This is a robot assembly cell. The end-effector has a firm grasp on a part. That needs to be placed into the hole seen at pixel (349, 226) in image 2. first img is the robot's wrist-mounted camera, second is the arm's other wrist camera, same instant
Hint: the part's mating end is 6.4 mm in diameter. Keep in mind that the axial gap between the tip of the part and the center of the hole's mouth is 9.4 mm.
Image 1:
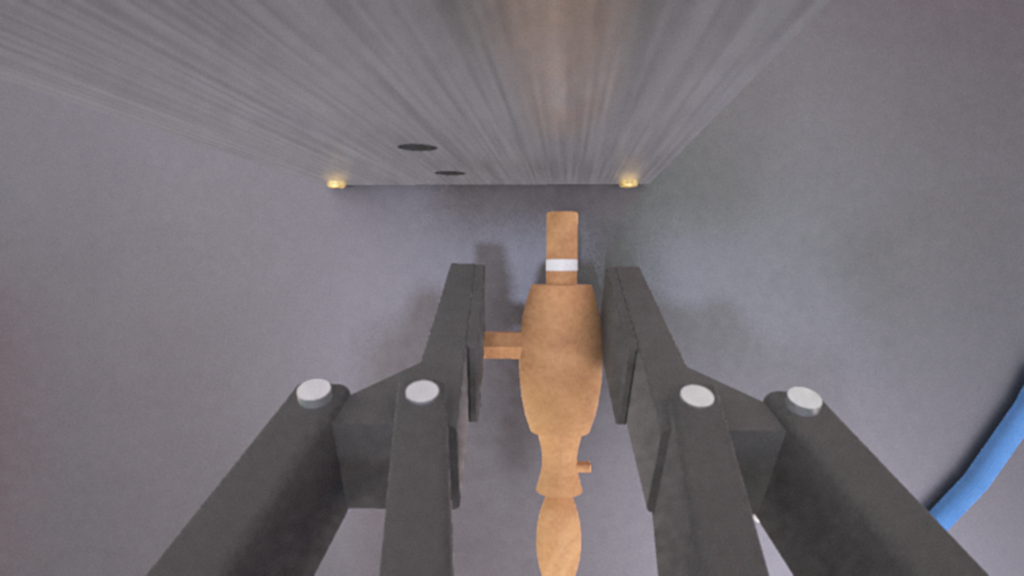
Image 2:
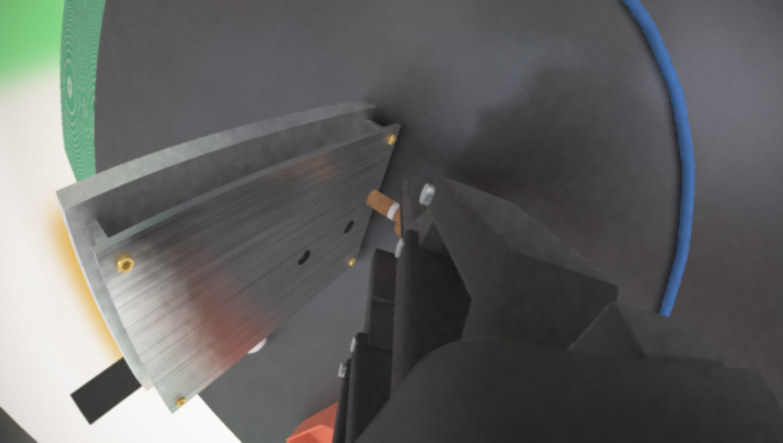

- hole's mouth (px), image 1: [450, 173]
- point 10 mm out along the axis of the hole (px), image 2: [367, 238]
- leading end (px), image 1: [562, 212]
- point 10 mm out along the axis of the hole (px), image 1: [450, 218]
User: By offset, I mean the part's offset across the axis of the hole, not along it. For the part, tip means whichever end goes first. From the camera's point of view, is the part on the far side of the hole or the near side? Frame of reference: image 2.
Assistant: The near side
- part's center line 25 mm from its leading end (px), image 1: [560, 333]
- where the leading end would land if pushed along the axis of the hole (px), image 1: [562, 166]
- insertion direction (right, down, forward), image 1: [0.01, -1.00, -0.04]
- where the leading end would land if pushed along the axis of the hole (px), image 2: [351, 185]
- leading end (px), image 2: [371, 197]
